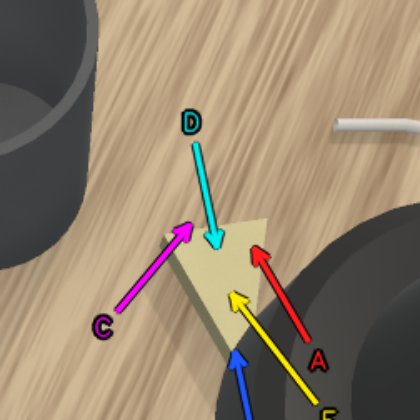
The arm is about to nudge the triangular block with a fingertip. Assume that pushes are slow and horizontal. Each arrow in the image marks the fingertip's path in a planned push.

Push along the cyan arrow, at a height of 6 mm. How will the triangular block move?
It slides along with almost no turn.

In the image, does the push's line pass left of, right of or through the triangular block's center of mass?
Through it

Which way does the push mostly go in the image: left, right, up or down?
down
